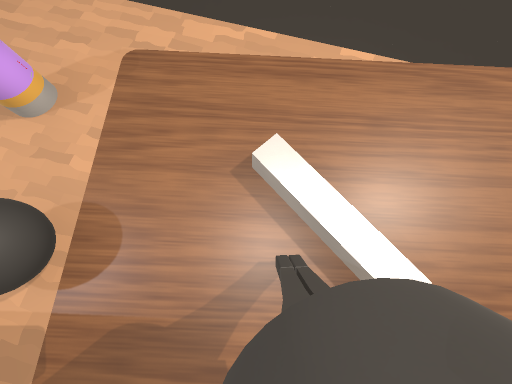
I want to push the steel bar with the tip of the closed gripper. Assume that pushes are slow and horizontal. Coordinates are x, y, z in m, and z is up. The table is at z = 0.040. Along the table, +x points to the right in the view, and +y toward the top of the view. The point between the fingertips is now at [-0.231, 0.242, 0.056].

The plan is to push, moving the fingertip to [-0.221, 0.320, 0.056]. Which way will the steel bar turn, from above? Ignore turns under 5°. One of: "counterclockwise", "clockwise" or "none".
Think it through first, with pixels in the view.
The push goes from [288, 261] to [295, 164].
In the view, it goes mostly up.
The center of mass is at [328, 216].
The push's line passes left of the center of mass.
Pushing up, left of the center of mass, turns it clockwise.
Answer: clockwise

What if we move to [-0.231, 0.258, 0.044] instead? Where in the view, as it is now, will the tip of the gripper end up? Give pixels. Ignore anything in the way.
[284, 240]

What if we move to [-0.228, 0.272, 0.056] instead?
[290, 220]

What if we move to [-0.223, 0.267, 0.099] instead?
[310, 218]
